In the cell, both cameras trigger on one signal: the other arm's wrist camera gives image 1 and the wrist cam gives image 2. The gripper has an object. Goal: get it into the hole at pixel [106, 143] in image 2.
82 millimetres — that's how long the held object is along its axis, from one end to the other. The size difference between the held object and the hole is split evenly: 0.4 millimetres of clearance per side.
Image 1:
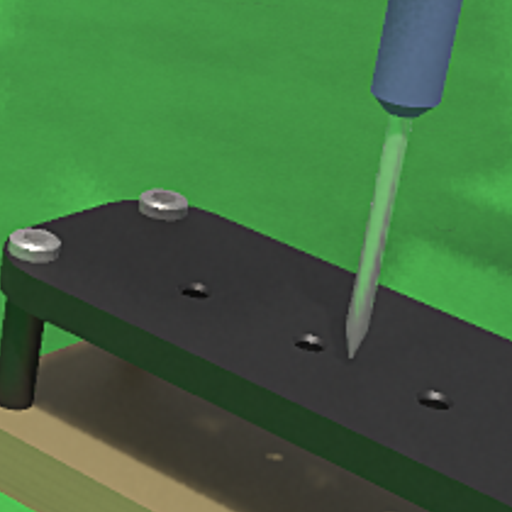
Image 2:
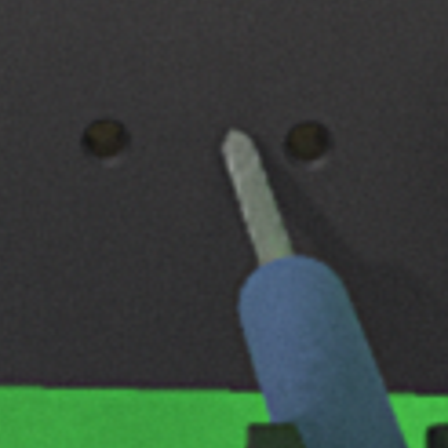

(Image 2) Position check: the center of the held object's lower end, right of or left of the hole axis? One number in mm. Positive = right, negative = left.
+10.1
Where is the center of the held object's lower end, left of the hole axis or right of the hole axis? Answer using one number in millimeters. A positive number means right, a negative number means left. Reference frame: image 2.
+10.1
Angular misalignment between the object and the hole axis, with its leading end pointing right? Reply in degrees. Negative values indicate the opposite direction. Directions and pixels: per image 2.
0
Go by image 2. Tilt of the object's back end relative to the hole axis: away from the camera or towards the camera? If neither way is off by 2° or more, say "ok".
ok
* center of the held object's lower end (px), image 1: (350, 357)
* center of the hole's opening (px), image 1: (434, 400)
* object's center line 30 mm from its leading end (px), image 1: (405, 97)
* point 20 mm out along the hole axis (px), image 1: (474, 228)
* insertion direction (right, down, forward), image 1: [-0.11, 0.90, 0.42]
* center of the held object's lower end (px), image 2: (232, 131)
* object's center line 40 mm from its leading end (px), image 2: (319, 381)
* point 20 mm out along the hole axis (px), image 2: (127, 252)
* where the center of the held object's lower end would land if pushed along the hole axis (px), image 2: (230, 124)
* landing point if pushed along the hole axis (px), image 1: (348, 368)
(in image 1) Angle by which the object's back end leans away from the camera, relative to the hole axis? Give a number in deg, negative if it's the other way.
0
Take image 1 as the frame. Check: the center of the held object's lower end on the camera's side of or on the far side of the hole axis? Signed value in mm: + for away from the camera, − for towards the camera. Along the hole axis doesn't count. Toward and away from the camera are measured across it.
+3.3
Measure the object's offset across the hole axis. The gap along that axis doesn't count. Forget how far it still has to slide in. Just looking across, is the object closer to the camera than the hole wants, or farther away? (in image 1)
farther away
